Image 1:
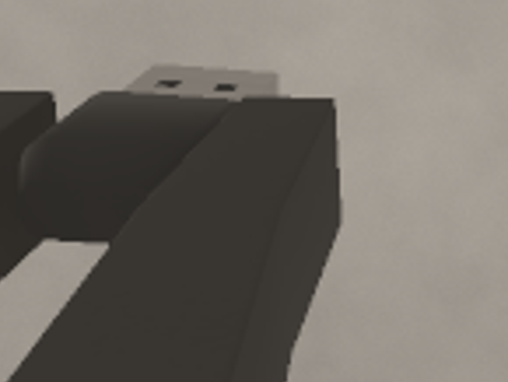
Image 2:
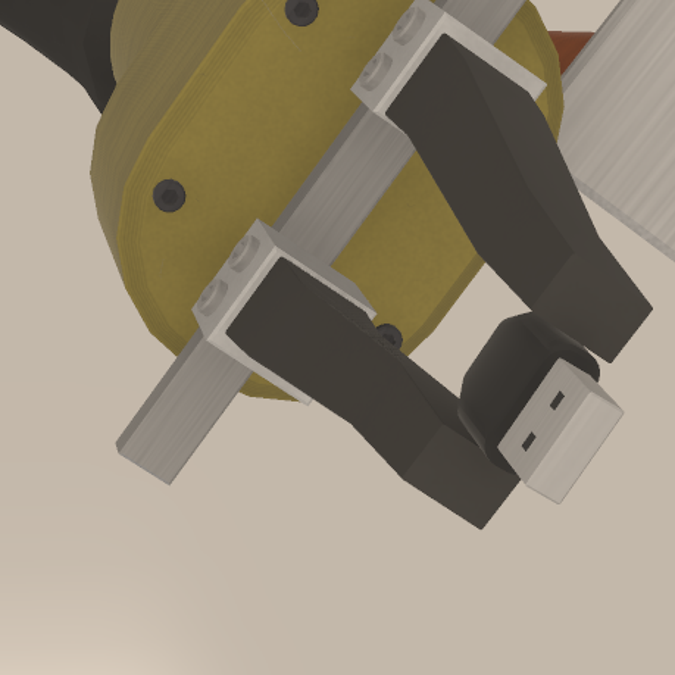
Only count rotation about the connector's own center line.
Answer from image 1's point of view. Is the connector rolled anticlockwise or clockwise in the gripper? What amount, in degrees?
Clockwise, 3 deg

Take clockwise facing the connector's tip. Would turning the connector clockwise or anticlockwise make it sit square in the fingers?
Clockwise

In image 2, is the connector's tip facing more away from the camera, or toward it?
Toward

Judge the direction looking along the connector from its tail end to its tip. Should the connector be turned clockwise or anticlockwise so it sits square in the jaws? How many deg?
Anticlockwise, 3 deg

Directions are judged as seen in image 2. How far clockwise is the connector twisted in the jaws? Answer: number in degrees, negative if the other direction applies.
-3
